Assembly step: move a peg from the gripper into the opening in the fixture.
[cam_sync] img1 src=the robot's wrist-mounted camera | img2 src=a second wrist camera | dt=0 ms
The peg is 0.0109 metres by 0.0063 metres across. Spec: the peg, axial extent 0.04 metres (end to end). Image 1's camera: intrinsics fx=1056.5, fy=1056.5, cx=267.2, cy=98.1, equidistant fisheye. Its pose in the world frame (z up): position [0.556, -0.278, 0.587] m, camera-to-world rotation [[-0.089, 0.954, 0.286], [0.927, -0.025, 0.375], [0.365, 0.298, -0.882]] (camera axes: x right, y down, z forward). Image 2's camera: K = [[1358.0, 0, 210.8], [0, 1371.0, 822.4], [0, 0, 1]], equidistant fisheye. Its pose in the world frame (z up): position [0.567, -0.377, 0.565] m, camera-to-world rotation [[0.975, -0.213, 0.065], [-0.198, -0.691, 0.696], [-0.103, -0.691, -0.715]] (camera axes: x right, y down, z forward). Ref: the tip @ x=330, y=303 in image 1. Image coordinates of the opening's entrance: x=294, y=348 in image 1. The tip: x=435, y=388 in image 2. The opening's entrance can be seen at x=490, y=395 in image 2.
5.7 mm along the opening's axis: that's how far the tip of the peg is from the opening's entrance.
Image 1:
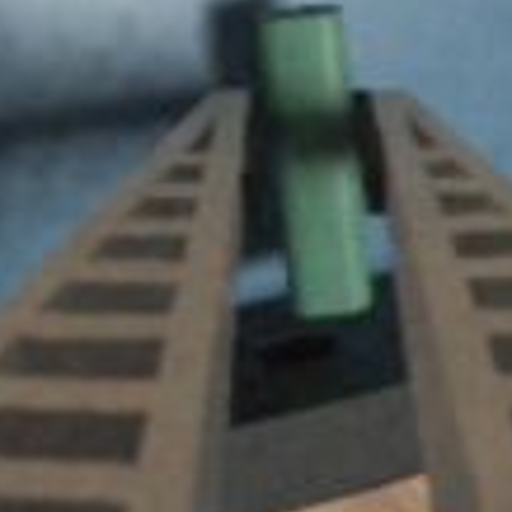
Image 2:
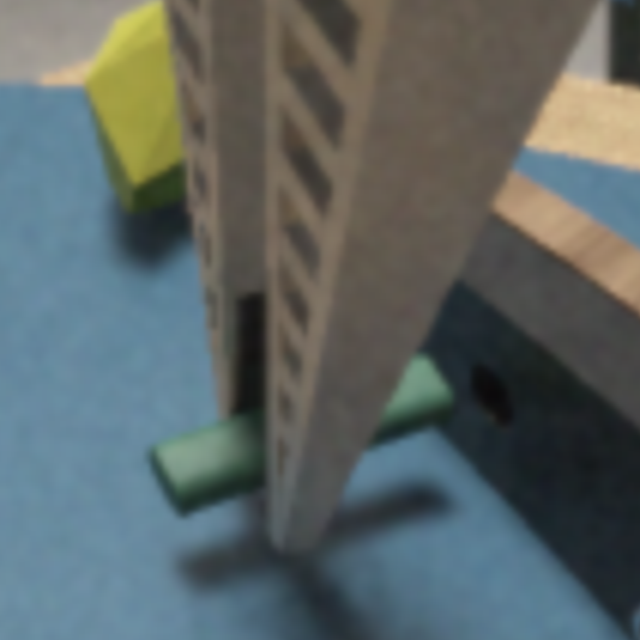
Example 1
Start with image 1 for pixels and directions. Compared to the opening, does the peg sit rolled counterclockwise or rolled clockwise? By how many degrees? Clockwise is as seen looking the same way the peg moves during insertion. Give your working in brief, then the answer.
Across its tip, its midline runs from x=290, y=307 to x=370, y=299
Matched to the opening, that would run from x=293, y=315 to x=366, y=292
So it's rolled about 23° clockwise
Final answer: 23° clockwise

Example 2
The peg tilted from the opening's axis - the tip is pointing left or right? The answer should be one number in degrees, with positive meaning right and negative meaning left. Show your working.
Tip at x=330, y=303
30 mm back along its center line: x=306, y=92
If it were straight, that would be at x=331, y=92
The difference has a component of 24.8 px left
At about 8.1 px/mm, that's 24.8 / 8.1 = 3.1 mm
Its rear end leans asin(3.1 / 30) = 6° that way, so its tip points right
Final answer: 6

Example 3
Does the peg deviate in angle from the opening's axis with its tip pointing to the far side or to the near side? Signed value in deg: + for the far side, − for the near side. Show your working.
Tip at x=330, y=303
30 mm back along its center line: x=306, y=92
If it were straight, that would be at x=331, y=92
The difference has a component of 0.7 px to the far side
At about 2.61 px/mm, that's 0.7 / 2.61 = 0.3 mm
Its rear end leans asin(0.3 / 30) = 1° that way, so its tip points to the near side
Final answer: -1

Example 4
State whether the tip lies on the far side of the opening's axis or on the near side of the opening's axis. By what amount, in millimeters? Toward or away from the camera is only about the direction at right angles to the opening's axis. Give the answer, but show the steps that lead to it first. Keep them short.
Image 1: tip at x=330, y=303, opening at x=294, y=348
Image 2: tip at x=435, y=388, opening at x=490, y=395
Let g be the gap along the axis, d the offset away from image 1's camera, and s the offset to the right in image 1
s ≈ 4.9 mm
In image 1 it looks 6.0 mm out along the axis: 0.84 g + 0.54 d - 0.01 s = 6.0
In image 2 it looks -2.6 mm across the axis (down is positive): 0.57 d - 0.82 s = -2.6
Solving: g = 5.6 mm, d = 2.5 mm
Final answer: 2.5 mm to the far side

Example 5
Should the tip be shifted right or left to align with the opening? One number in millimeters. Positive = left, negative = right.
4.9
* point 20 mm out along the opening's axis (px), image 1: x=293, y=215
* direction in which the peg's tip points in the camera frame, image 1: [0.12, 0.94, 0.31]
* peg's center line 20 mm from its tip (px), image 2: x=305, y=431
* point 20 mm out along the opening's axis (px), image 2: x=354, y=426
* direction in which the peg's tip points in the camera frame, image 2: [0.91, -0.38, 0.17]
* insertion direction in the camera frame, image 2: [0.95, -0.29, 0.15]
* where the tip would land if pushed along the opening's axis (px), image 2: x=472, y=380
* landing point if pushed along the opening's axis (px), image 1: x=330, y=339
